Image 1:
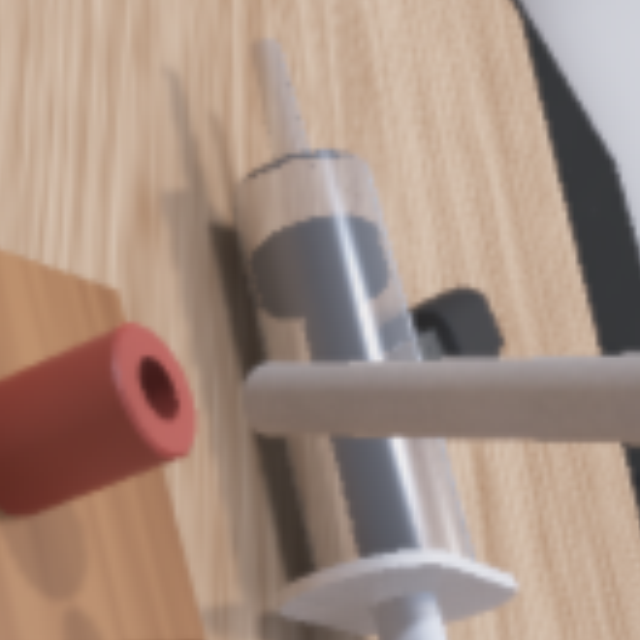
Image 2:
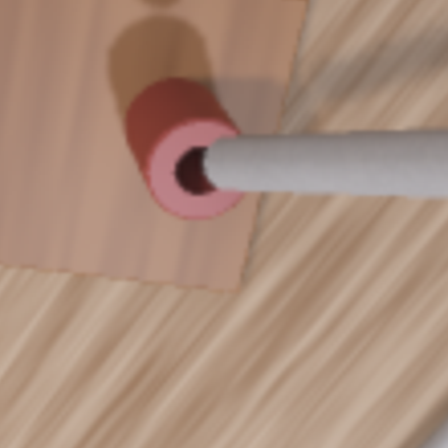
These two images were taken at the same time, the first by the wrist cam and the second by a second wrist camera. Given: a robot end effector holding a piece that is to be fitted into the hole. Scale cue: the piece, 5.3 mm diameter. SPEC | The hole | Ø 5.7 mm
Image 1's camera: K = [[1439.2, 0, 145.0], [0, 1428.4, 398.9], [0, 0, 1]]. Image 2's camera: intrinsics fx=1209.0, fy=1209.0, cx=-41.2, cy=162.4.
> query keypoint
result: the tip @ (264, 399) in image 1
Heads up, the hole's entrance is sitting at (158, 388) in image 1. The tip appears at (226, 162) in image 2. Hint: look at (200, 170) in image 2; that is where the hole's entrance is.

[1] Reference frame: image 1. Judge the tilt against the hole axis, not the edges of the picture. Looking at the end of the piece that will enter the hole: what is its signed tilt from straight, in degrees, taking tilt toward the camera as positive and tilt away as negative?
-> -25°
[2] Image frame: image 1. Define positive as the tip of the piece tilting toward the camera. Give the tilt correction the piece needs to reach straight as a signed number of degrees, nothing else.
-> 25
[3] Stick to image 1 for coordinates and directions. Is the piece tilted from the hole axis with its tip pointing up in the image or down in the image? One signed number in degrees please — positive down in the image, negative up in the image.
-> -15
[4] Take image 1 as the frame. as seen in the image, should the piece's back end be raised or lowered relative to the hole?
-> it should be raised.
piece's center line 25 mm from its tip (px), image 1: (549, 399)
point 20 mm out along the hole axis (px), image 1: (385, 294)
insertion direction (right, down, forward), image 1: [-0.82, 0.34, 0.46]
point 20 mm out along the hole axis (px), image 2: (246, 247)
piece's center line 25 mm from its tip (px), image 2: (407, 162)
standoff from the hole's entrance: 8.5 mm
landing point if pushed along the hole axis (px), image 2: (207, 135)
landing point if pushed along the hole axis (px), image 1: (171, 436)
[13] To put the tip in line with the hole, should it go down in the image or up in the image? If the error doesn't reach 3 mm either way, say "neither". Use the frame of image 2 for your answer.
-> down
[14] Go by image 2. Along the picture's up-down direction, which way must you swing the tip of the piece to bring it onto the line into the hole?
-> Upward
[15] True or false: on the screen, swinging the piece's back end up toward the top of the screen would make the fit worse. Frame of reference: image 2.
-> True
